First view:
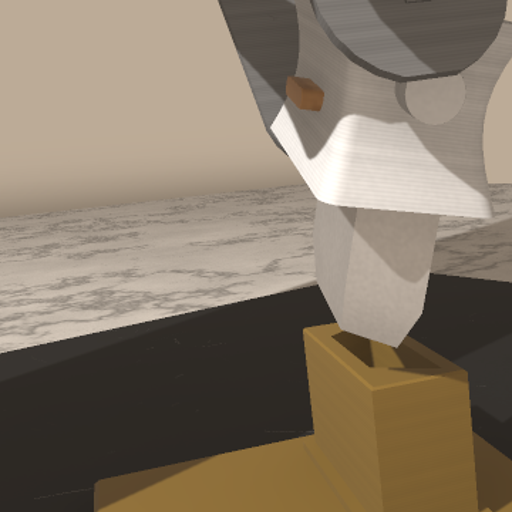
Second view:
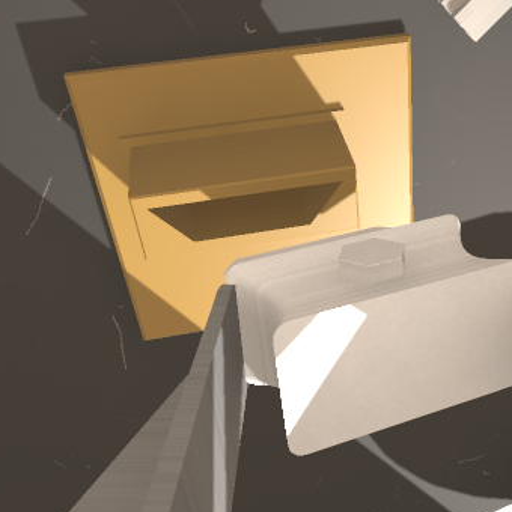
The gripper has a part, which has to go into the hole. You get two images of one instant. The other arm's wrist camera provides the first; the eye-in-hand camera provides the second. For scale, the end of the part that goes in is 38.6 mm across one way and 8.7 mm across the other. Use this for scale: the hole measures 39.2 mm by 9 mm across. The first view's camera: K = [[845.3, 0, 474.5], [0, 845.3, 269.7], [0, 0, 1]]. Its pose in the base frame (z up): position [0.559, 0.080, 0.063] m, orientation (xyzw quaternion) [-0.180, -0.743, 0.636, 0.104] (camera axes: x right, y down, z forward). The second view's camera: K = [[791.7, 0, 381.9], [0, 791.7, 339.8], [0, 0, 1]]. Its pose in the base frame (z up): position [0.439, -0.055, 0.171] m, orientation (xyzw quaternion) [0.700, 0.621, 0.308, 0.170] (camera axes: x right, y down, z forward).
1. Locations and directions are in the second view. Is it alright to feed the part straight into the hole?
Not yet. Swing the part's back end 14.5° left and 9.5° away from the camera, pivoting on its leading end. Twist it 2.4° counterclockwise, as seen from its back end. Shift the part 10 mm left and 7 mm toward the camera. Then push it straight in.
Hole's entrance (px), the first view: (374, 346)
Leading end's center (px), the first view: (349, 304)
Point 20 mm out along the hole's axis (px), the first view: (363, 227)
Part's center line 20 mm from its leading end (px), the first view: (369, 177)
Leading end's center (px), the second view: (309, 257)
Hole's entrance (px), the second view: (249, 214)
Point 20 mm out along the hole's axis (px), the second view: (260, 269)
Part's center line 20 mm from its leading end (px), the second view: (350, 295)
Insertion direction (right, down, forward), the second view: [-0.22, -0.62, 0.75]
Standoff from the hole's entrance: 10 mm
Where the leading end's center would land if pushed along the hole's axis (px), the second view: (302, 232)
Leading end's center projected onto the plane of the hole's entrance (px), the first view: (355, 366)
